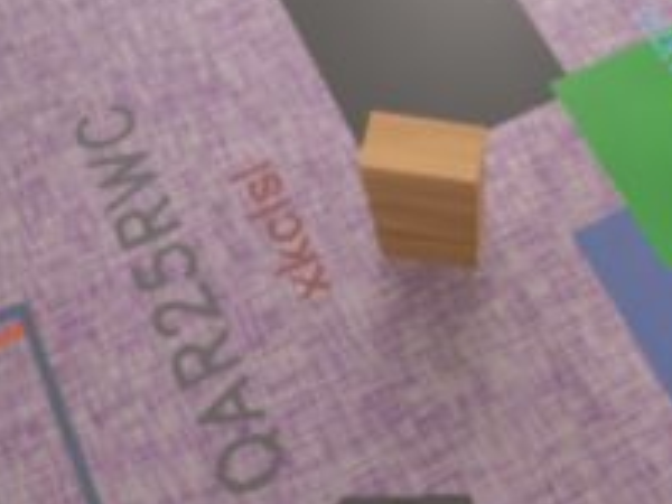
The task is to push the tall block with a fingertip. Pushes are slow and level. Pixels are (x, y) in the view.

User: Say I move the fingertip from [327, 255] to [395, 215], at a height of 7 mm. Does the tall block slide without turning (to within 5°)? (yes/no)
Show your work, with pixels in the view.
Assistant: In the view, it goes mostly right.
The center of mass is at [428, 197]. Projected to the push's height, it's at [432, 230].
The push's line passes above the center of mass.
Pushing right, above the center of mass, turns it clockwise.
Answer: no
